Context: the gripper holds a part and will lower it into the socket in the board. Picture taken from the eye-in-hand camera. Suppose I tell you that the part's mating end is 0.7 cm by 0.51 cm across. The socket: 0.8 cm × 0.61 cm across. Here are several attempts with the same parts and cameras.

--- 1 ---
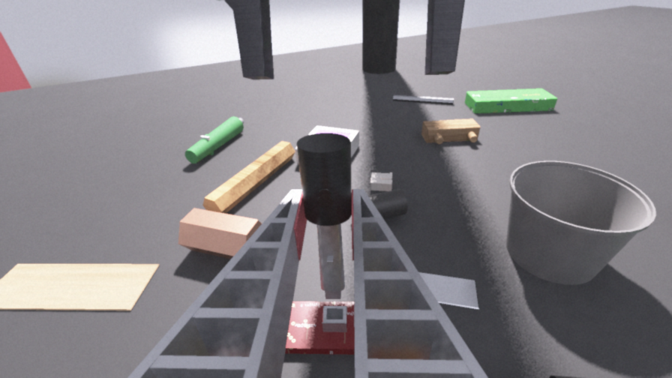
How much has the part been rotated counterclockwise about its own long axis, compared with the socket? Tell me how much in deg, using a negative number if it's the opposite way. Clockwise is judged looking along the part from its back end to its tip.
0.0
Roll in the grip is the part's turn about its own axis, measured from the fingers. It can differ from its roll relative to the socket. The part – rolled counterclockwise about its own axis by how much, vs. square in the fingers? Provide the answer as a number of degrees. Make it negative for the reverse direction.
0.0
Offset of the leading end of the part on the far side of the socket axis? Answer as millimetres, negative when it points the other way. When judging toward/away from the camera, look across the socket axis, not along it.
0.0
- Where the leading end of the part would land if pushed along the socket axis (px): (334, 313)

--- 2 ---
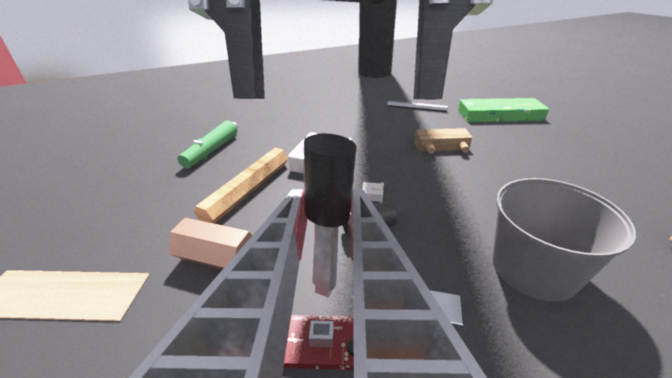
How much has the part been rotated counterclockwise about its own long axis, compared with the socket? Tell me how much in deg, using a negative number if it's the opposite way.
-20.2
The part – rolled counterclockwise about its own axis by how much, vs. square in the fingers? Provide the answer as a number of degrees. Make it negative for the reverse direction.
-20.3
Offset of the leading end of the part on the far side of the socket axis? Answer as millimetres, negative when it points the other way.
4.5
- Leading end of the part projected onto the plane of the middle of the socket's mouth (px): (325, 320)

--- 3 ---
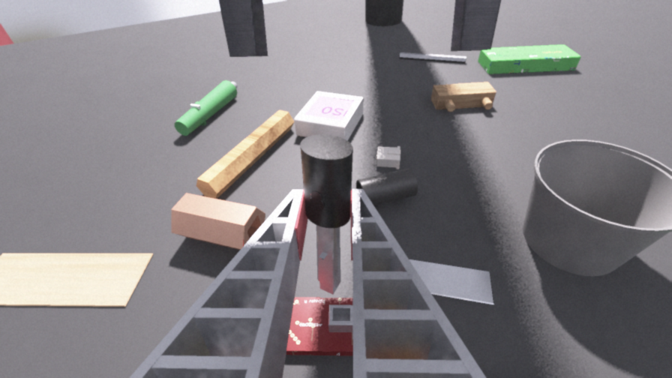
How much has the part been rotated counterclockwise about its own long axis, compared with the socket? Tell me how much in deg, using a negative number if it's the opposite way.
-26.1
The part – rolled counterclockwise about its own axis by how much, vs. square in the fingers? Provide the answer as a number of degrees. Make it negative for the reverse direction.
-26.0
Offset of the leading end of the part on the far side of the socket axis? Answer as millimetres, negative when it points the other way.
11.4
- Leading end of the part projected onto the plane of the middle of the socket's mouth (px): (329, 292)

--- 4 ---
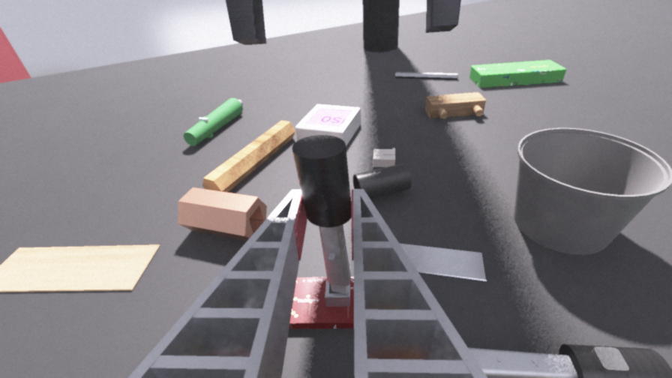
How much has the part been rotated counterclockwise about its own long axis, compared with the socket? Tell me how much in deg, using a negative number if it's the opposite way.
-12.2
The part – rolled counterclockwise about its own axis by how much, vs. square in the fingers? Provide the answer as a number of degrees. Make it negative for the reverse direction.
-12.1
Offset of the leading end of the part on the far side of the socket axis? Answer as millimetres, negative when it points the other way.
-0.8
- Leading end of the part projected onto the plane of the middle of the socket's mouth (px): (340, 289)
